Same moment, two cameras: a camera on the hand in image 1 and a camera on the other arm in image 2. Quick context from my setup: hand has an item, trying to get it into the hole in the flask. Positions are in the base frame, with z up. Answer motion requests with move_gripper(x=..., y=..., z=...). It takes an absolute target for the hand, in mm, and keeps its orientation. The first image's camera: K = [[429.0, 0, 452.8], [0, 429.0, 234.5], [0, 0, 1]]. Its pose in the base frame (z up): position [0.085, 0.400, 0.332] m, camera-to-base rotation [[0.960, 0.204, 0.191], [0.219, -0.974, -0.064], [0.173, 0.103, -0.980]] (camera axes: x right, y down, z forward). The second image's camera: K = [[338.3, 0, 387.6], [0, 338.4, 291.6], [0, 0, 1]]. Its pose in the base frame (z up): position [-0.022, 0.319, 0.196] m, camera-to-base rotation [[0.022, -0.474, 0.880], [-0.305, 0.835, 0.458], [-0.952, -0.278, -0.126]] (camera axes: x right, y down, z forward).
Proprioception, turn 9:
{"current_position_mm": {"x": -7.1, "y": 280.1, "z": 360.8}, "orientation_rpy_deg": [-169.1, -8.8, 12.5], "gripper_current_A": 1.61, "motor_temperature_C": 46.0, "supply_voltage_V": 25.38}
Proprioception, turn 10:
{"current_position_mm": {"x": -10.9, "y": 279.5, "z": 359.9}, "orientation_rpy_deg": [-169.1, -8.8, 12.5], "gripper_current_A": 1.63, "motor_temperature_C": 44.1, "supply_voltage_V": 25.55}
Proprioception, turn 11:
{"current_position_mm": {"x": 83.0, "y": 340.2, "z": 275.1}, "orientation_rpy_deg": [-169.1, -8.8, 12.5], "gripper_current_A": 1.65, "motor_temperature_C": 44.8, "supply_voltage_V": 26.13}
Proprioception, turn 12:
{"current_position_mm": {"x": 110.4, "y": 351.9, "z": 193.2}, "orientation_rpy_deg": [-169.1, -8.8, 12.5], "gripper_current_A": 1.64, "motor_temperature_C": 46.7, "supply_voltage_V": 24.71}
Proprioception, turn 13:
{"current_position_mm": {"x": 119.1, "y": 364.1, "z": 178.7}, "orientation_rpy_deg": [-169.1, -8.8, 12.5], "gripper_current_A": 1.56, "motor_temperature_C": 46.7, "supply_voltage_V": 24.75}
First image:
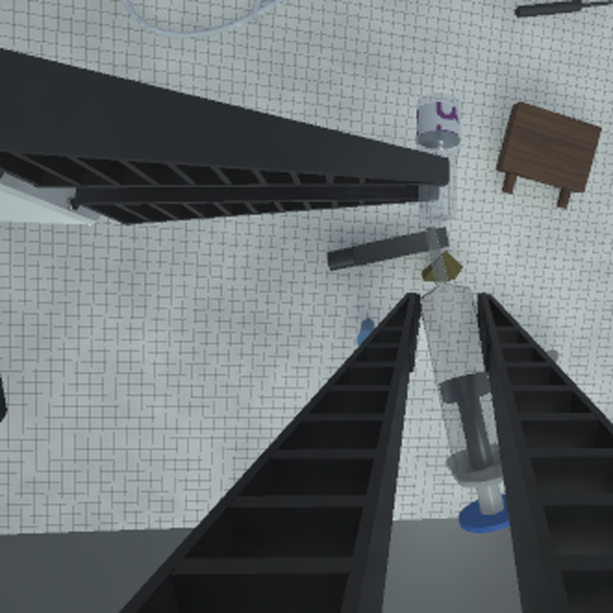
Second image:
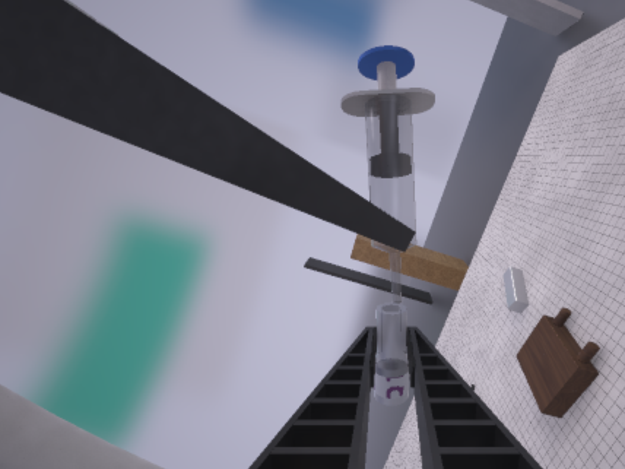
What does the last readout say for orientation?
[-169.1, -8.8, 12.5]
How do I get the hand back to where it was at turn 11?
move_gripper(x=83.0, y=340.2, z=275.1)
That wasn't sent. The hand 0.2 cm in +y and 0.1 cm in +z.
move_gripper(x=119.1, y=366.1, z=179.7)
